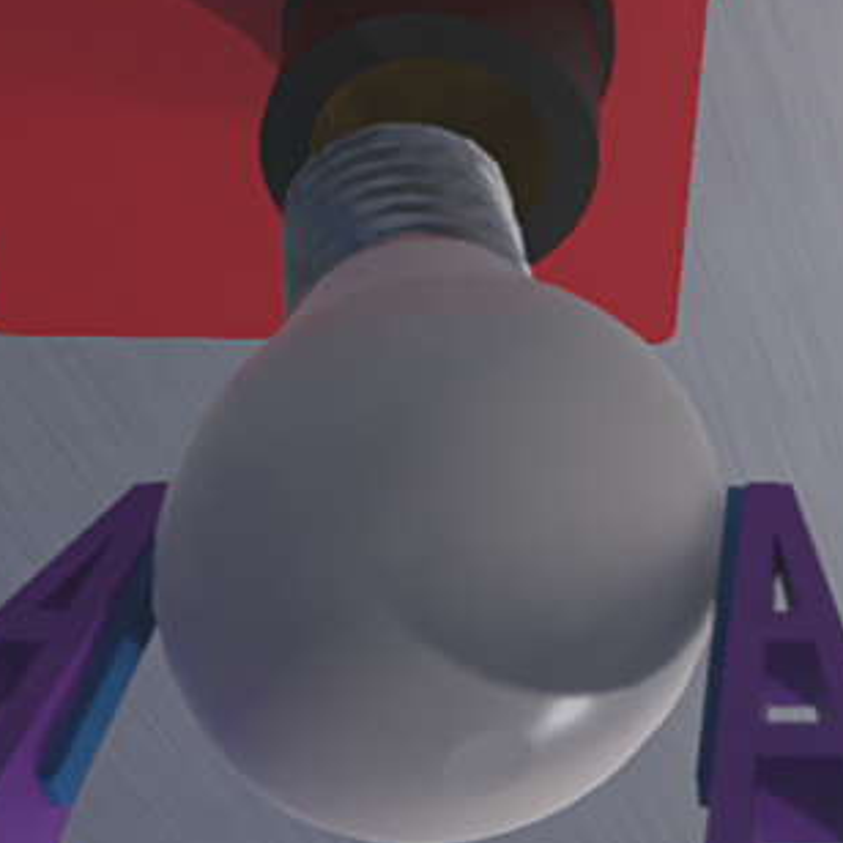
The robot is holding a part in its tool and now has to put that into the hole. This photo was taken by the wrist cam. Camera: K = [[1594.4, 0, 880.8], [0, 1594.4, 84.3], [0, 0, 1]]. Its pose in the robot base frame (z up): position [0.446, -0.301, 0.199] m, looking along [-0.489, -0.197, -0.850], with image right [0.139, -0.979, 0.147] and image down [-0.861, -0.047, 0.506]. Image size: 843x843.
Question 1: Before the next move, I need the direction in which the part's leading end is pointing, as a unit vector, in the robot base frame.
[-0.05, 0.19, -0.98]
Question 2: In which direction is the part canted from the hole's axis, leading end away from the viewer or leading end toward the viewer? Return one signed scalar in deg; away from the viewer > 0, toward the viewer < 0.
5
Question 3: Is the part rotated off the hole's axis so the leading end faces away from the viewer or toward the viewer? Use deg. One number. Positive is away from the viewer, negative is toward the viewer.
5
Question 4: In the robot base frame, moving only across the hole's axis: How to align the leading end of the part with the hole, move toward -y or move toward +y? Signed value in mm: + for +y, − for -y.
-3.8
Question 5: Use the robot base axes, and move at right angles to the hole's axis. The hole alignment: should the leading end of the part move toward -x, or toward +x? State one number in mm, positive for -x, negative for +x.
-5.5
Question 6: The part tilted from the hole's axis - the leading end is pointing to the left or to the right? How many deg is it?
10° left
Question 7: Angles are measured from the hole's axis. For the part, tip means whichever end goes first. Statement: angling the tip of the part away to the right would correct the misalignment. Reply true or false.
true
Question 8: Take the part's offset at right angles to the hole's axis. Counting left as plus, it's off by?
2.9 mm
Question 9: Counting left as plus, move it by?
-2.9 mm
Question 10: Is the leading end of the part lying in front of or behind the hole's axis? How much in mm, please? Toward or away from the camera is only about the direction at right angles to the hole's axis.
6.0 mm behind
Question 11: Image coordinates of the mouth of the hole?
(432,159)
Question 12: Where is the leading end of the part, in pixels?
(396,212)
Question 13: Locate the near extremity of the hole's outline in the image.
(451,59)
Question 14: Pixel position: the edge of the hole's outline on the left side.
(310,140)
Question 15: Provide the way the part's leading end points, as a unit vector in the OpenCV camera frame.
[-0.34, -0.46, 0.82]
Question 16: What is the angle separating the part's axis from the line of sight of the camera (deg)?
32
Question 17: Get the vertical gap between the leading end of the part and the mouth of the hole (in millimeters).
3.3
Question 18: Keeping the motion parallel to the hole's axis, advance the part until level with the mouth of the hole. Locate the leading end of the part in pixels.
(399,196)
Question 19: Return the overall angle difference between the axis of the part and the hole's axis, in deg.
11
